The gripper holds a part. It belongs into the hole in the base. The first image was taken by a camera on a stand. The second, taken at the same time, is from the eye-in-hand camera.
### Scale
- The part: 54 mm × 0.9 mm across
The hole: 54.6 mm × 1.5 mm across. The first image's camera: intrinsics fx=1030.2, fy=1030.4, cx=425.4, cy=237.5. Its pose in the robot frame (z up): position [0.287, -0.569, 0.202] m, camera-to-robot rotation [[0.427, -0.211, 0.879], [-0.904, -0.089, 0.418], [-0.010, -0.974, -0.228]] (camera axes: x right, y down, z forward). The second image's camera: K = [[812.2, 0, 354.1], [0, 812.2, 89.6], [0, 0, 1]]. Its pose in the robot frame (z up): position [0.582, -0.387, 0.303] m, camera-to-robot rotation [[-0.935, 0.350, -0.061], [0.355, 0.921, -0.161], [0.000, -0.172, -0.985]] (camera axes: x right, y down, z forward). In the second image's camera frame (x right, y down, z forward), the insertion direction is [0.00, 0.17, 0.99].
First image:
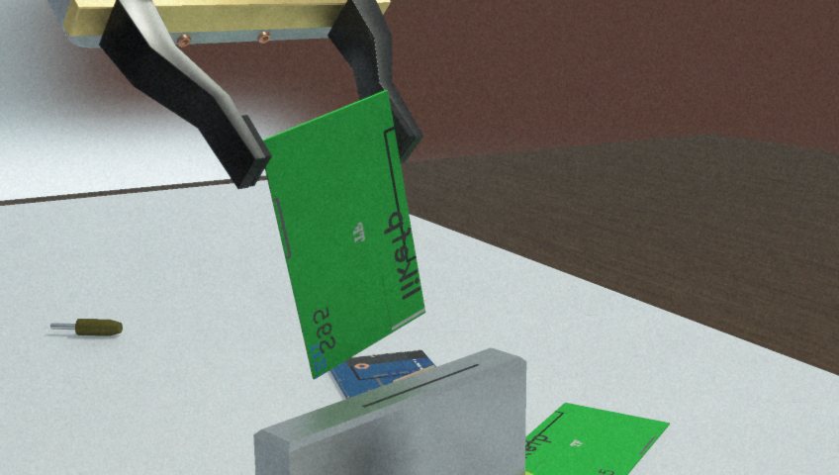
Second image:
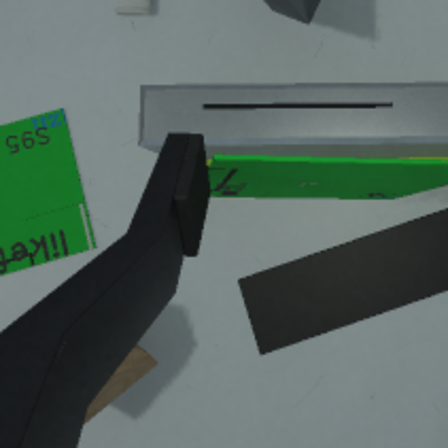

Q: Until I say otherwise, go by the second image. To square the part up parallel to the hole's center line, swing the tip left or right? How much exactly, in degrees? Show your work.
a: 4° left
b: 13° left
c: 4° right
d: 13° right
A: Tip at [296, 196]
50 mm back along its center line: [332, 179]
If it were straight, that would be at [279, 186]
The difference has a component of 53.0 px right
At about 4.72 px/mm, that's 53.0 / 4.72 = 11.2 mm
Its top leans asin(11.2 / 50) = 13° that way, so its tip points left
Answer: d
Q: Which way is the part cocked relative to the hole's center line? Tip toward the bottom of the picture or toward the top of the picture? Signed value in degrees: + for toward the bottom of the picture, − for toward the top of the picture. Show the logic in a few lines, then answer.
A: Tip at [296, 196]
50 mm back along its center line: [332, 179]
If it were straight, that would be at [279, 186]
The difference has a component of 7.2 px toward the top of the picture
At about 4.74 px/mm, that's 7.2 / 4.74 = 1.5 mm
Its top leans asin(1.5 / 50) = 2° that way, so its tip points toward the bottom of the picture
Answer: 2
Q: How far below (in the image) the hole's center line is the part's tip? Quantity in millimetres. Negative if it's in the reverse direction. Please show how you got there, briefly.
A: Tip at [296, 196], hole at [297, 105]
Gap along the axis ≈ 8.0 mm
Pushed straight in, it lands at [298, 198]
Its miss has a component of 92.2 px toward the bottom of the picture
Scale that way ≈ 3.51 px/mm
Offset = 92.2 / 3.51 = 26.3 mm
Answer: 26.3
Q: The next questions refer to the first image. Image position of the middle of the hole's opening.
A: [423, 384]
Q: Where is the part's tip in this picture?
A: [371, 344]
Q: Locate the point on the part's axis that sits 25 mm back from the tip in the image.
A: [359, 282]
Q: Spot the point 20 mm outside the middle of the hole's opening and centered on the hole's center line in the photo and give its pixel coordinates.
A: [423, 328]
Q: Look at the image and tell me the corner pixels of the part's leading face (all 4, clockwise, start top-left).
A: [315, 377], [421, 313], [423, 314], [317, 378]
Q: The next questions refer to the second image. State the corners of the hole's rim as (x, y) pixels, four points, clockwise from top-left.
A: [205, 104], [389, 102], [389, 107], [205, 109]
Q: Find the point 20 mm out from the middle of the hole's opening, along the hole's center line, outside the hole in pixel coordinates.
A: [292, 94]
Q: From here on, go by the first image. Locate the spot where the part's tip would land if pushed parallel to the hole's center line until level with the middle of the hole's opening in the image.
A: [372, 365]
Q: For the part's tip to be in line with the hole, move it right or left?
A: Right
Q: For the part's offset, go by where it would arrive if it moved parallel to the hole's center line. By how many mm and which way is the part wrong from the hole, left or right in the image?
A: 17.9 mm left
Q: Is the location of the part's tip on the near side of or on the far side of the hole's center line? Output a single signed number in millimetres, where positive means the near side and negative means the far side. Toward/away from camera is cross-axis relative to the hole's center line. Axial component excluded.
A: -19.2
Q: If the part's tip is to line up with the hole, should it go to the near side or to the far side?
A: Near side
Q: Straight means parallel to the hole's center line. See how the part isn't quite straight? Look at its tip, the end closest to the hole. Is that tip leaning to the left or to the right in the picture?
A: Right
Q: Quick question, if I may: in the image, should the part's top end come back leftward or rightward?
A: It should come back 8° rightward.
